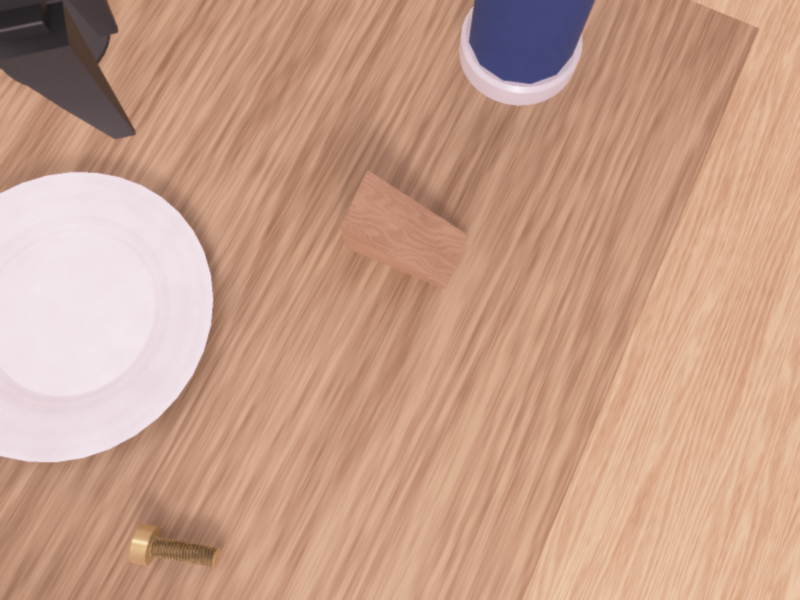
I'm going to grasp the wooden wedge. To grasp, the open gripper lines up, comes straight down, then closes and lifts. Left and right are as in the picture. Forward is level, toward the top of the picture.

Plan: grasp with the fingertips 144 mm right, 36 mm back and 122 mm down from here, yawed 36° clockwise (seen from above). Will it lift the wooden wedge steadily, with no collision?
Yes.
